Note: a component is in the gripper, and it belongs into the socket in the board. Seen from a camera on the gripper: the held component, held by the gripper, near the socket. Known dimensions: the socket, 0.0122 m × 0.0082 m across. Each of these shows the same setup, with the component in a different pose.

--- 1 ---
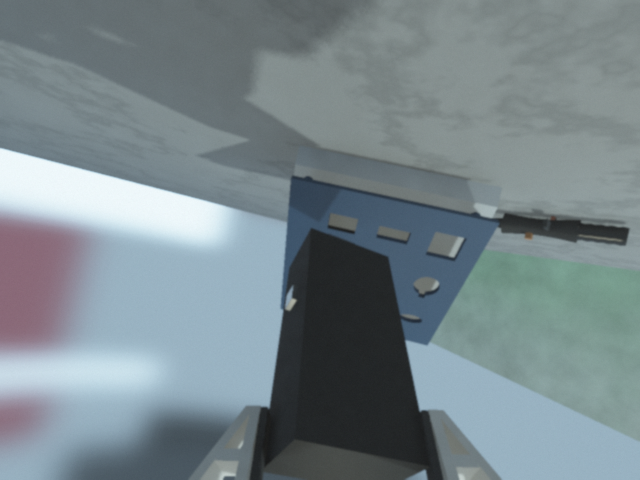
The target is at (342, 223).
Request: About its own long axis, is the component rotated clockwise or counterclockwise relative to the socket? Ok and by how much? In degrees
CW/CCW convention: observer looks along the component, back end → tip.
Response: 17° clockwise
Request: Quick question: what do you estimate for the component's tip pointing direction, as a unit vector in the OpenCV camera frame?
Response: [0.03, -0.63, 0.78]

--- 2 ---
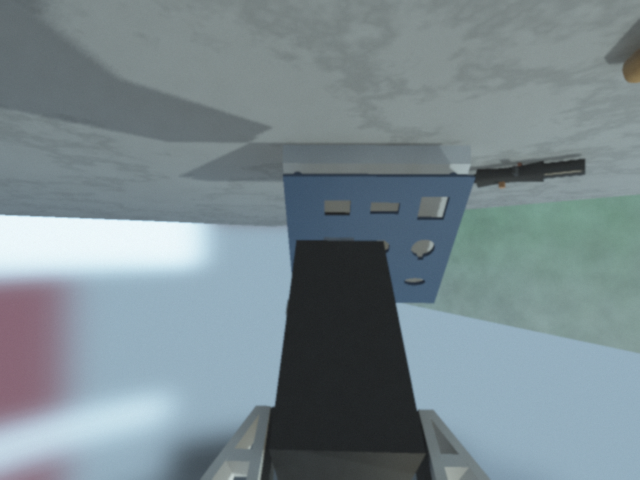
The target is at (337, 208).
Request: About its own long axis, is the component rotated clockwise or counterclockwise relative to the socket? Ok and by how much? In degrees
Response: 0°
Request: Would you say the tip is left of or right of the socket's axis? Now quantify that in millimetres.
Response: 0.0 mm
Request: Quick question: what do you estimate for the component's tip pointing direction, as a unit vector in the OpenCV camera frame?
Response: [0.03, -0.63, 0.78]

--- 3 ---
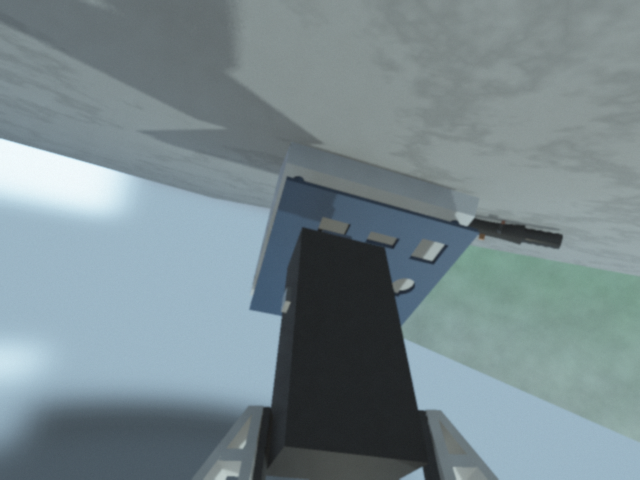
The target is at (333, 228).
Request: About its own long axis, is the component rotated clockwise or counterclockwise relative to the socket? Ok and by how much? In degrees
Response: 0°
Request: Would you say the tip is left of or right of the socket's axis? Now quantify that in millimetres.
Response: 0.0 mm
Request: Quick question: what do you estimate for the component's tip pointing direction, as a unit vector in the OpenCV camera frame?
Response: [0.01, -0.66, 0.75]

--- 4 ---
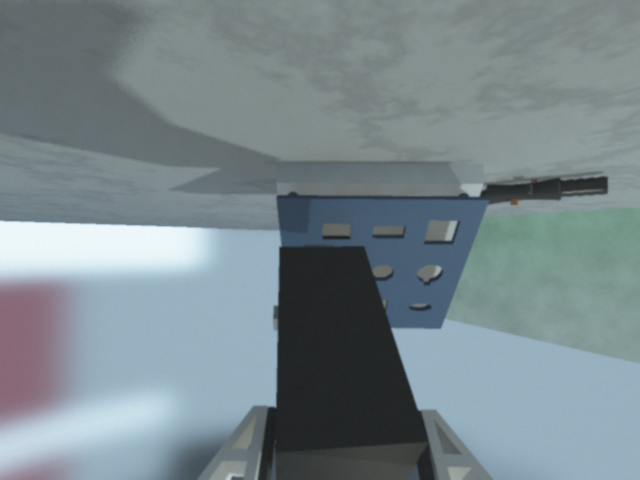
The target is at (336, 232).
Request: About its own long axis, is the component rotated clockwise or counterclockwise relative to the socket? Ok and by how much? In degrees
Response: 4° clockwise
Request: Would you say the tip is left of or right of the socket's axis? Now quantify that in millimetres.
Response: 7.6 mm left
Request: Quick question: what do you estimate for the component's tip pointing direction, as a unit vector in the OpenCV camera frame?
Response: [-0.09, -0.59, 0.81]

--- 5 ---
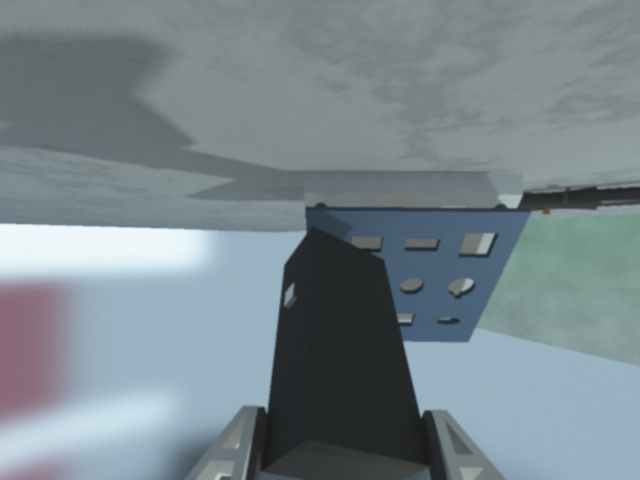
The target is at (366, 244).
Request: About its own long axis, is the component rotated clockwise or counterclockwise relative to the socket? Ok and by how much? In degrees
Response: 31° clockwise
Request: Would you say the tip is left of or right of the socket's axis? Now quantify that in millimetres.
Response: 13.6 mm left
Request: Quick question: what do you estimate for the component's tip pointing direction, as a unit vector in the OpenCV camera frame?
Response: [-0.01, -0.63, 0.77]

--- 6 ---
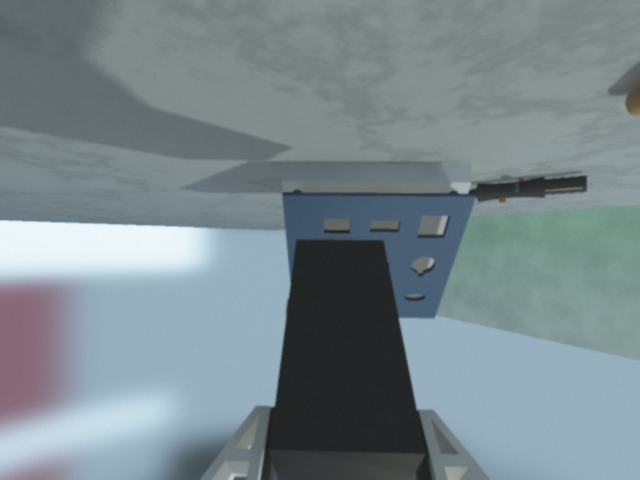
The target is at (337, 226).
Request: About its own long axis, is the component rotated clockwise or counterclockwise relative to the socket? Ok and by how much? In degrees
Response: 0°
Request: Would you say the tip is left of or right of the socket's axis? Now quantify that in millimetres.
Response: 0.3 mm right
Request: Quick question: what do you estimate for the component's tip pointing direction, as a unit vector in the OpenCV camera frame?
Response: [0.03, -0.63, 0.77]

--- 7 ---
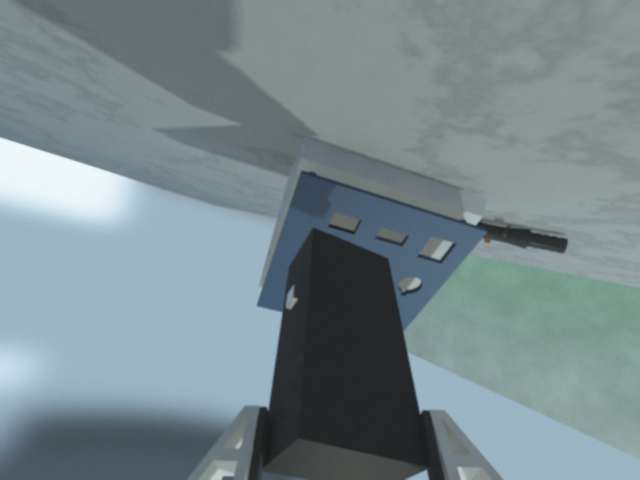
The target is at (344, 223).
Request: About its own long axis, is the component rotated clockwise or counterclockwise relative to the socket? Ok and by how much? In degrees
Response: 8° clockwise
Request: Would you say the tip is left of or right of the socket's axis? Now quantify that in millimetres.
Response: 3.4 mm left
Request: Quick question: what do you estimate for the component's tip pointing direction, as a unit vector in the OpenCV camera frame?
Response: [0.02, -0.63, 0.78]

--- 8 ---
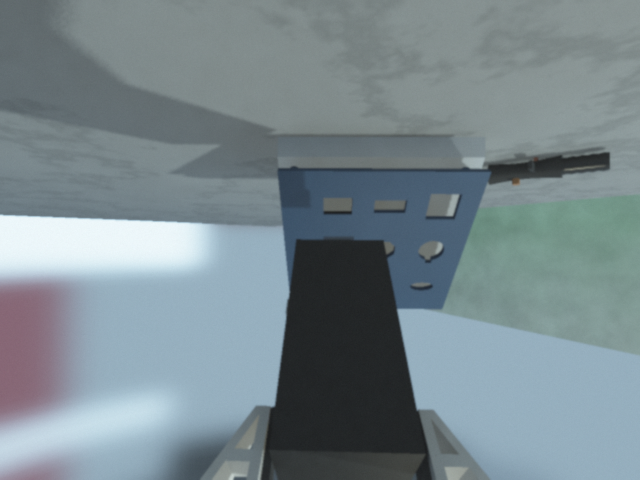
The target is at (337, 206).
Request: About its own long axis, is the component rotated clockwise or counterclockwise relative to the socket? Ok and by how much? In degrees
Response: 0°
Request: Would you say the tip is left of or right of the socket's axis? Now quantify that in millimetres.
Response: 0.2 mm left
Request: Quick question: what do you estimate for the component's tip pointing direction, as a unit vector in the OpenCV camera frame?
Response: [0.03, -0.64, 0.77]
